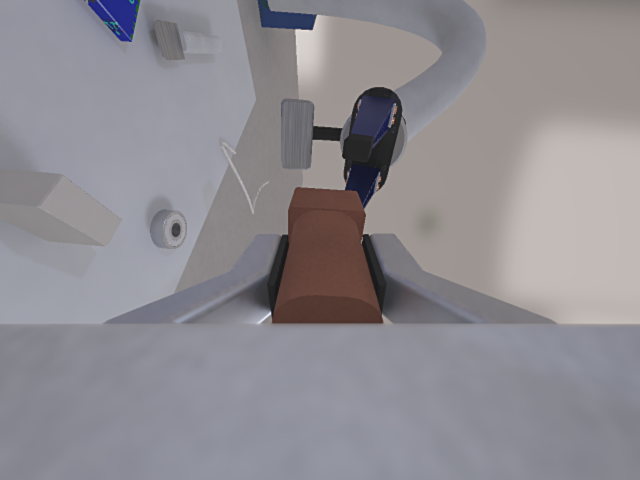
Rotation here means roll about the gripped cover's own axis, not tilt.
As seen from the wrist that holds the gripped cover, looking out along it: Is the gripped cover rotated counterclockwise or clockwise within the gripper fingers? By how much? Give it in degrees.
clockwise, 4.4°

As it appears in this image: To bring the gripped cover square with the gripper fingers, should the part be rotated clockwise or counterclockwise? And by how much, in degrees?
counterclockwise, 4.4°

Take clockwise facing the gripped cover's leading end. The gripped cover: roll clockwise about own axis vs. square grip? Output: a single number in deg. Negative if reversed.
-4.4
